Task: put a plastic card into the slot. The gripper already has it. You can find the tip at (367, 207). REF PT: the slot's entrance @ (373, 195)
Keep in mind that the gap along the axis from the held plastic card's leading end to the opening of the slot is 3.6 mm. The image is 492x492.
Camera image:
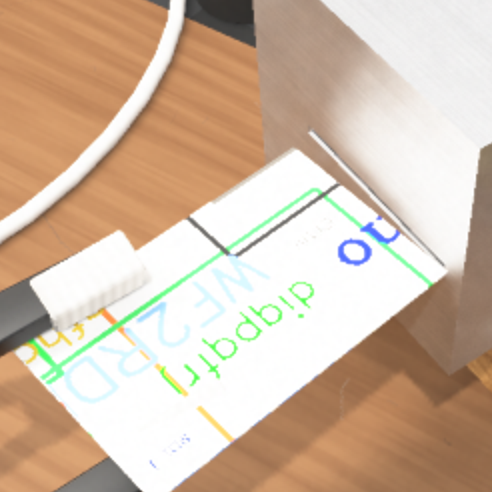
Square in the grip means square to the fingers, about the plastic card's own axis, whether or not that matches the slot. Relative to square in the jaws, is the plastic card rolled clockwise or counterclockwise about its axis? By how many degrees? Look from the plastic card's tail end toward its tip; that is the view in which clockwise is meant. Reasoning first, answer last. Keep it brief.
Across its tip, its midline runs from (297, 150) to (442, 268)
Square in the fingers, that would run from (301, 127) to (434, 288)
So it's rolled about 23° counterclockwise
So: 23° counterclockwise

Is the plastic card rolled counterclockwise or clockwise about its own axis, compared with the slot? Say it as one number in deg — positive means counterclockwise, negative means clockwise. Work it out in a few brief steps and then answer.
Across its tip, its midline runs from (297, 150) to (442, 268)
Matched to the slot, that would run from (297, 151) to (442, 268)
So it's rolled about 0°
So: 0

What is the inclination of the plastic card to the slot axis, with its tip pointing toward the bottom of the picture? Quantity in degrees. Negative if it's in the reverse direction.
-6

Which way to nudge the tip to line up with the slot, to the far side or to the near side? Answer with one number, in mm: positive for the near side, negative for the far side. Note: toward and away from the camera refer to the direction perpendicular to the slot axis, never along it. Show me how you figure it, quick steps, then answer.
Tip at (367, 207), slot at (373, 195)
Gap along the axis ≈ 3.6 mm
Pushed straight in, it lands at (379, 201)
Its miss has a component of 2.4 px to the near side
Scale that way ≈ 1.65 px/mm
Offset = 2.4 / 1.65 = 1.5 mm
So: -1.5

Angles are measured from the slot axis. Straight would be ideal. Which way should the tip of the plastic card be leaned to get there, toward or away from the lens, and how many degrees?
Toward the lens, 4°

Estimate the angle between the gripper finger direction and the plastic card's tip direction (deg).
8

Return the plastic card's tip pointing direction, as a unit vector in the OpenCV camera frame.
[0.71, -0.55, 0.44]

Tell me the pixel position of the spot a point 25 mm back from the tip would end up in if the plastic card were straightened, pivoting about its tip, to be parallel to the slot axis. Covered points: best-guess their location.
(282, 254)

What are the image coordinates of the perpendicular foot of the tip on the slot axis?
(361, 201)
